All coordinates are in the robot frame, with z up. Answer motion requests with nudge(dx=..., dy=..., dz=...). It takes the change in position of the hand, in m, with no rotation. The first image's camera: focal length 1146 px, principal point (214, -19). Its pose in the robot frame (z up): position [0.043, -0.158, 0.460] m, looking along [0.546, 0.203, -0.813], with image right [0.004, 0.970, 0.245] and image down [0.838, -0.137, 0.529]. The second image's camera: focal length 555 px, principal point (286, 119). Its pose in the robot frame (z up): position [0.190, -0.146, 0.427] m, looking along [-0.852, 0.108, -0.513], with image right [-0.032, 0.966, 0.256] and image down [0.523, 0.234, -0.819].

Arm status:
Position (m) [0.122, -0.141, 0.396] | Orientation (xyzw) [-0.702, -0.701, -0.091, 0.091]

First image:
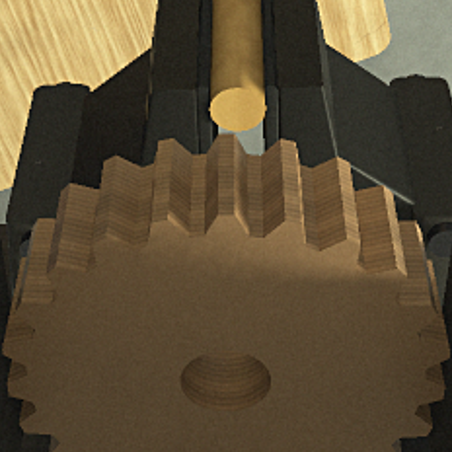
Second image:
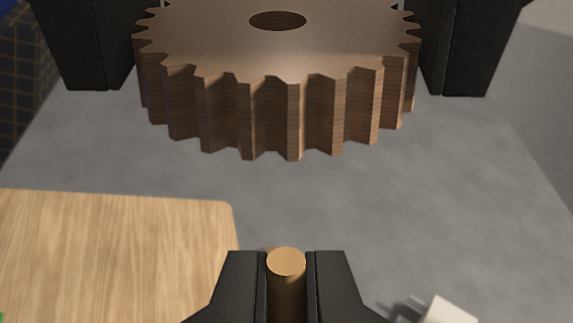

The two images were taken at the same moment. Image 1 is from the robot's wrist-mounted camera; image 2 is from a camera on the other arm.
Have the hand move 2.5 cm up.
nudge(dx=0.000, dy=0.000, dz=0.025)
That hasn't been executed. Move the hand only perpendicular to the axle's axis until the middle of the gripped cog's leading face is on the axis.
nudge(dx=0.003, dy=0.001, dz=0.000)
